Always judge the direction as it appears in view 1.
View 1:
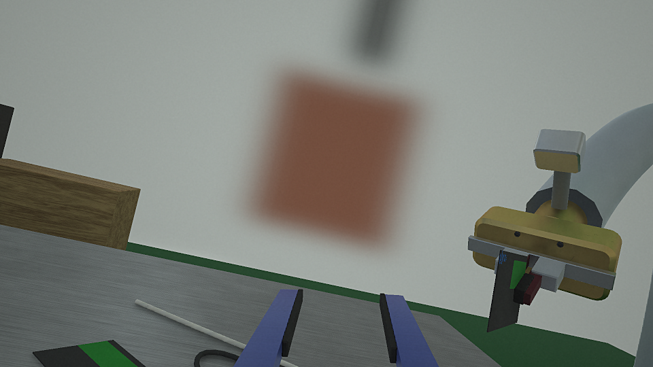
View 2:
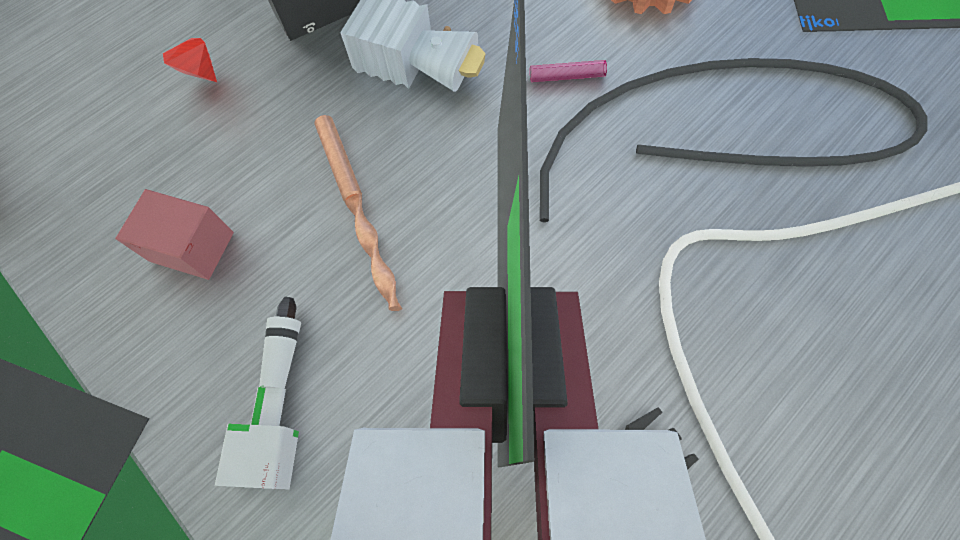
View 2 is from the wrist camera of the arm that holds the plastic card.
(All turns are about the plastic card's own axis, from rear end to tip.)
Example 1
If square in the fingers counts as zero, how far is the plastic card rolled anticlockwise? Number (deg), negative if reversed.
4
